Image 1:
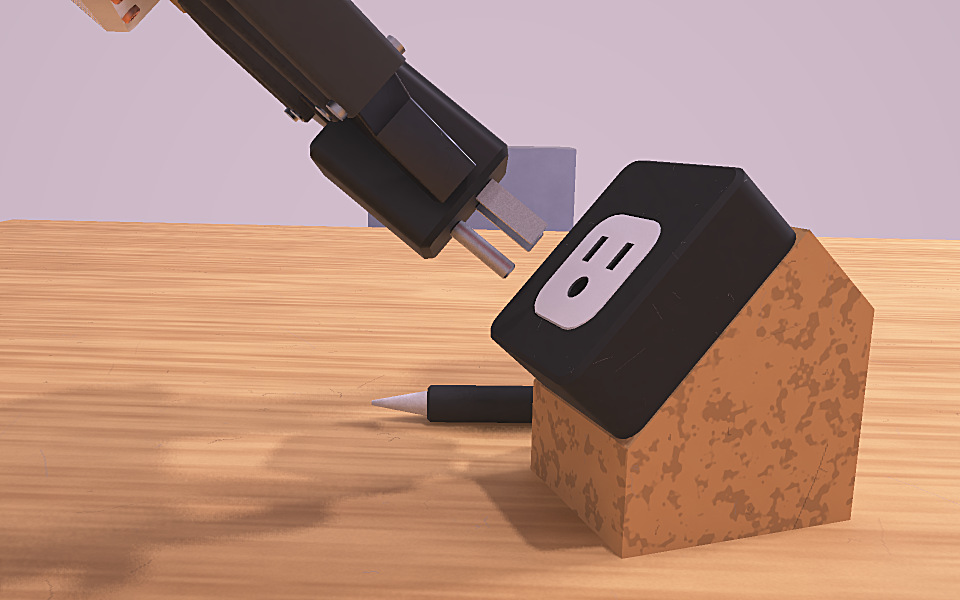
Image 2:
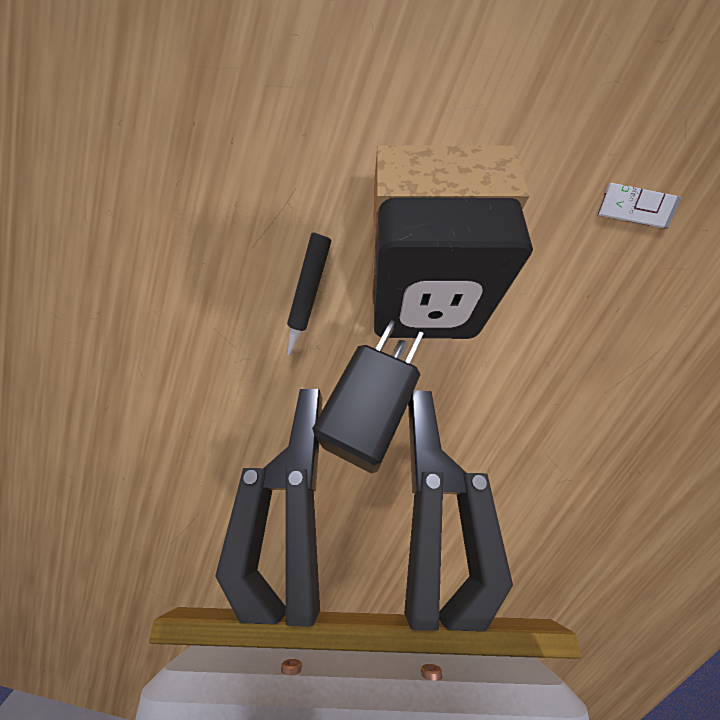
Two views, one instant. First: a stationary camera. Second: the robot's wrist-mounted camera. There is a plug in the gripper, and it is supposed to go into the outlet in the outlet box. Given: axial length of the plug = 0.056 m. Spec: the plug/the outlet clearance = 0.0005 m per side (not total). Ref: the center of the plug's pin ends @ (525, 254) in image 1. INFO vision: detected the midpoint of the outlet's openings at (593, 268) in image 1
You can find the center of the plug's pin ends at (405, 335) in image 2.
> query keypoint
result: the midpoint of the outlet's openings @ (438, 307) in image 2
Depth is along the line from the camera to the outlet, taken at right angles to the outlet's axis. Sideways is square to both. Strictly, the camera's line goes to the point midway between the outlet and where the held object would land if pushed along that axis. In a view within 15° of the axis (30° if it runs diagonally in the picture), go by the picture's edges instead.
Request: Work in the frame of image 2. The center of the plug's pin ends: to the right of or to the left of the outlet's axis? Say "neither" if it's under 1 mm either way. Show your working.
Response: Leading end at (405, 335), outlet at (438, 307)
Gap along the axis ≈ 10.1 mm
Pushed straight in, it lands at (404, 316)
Its miss has a component of 34.5 px to the left
Scale that way ≈ 2.34 px/mm
Offset = 34.5 / 2.34 = 14.7 mm
=> left
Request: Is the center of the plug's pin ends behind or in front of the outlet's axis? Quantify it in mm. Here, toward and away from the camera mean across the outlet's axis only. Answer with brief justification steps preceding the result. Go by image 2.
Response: Image 2: leading end at (405, 335), outlet at (438, 307)
Image 1: leading end at (525, 254), outlet at (593, 268)
Let g be the gap along the axis, d the offset away from image 2's camera, and s the offset to the right in image 2
s ≈ -14.7 mm
In image 2 it looks 10.2 mm out along the axis: 0.83 g + 0.56 d + 0.04 s = 10.2
In image 1 it looks -9.7 mm across the axis (right is positive): -0.92 d + 0.4 s = -9.7
Solving: g = 10.2 mm, d = 4.2 mm
=> 4.2 mm behind
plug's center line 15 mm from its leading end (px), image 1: (479, 217)
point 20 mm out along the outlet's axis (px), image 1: (538, 213)
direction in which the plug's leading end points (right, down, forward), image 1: [0.77, 0.64, -0.05]
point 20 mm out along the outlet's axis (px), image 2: (442, 348)
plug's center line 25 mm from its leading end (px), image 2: (380, 384)
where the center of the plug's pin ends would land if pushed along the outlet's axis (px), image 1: (551, 280)
